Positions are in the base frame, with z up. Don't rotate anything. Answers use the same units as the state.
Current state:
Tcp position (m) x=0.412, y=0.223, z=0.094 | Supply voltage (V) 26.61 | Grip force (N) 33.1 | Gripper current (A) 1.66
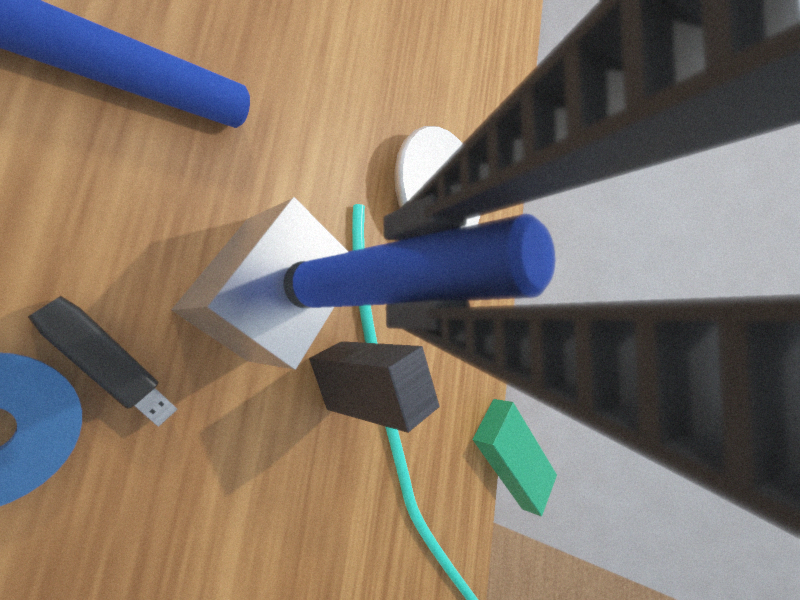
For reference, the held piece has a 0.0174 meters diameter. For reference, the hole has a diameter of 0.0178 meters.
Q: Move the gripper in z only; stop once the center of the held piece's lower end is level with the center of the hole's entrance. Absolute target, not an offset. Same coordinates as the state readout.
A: x=0.412, y=0.223, z=0.090
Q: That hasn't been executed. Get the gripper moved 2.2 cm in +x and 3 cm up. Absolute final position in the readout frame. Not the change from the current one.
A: x=0.434, y=0.223, z=0.124
